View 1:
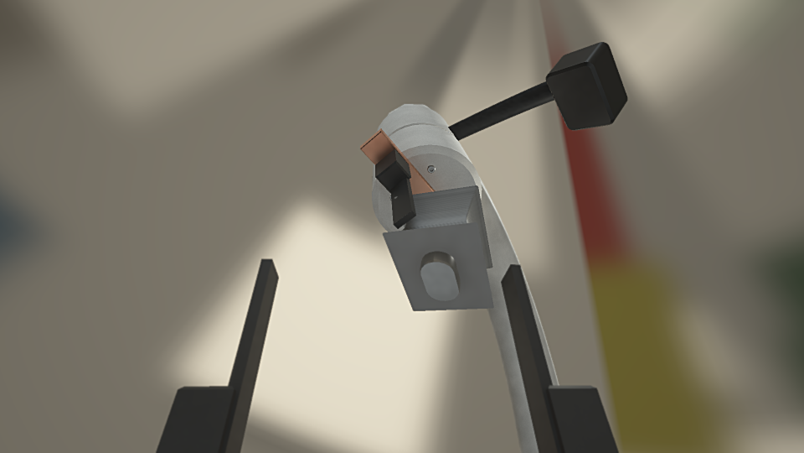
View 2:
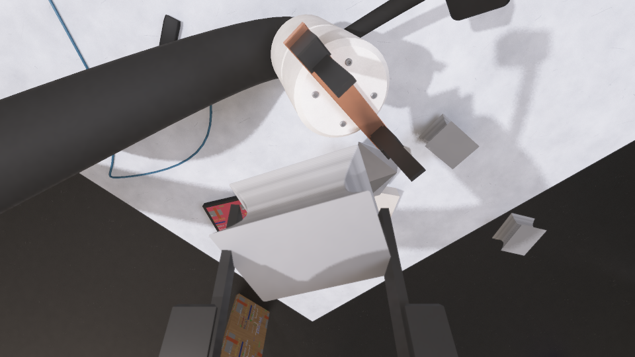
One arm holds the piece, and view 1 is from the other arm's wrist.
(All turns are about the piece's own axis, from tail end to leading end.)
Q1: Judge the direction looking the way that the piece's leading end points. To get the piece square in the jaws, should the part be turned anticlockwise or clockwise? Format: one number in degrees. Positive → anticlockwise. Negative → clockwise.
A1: -23.4
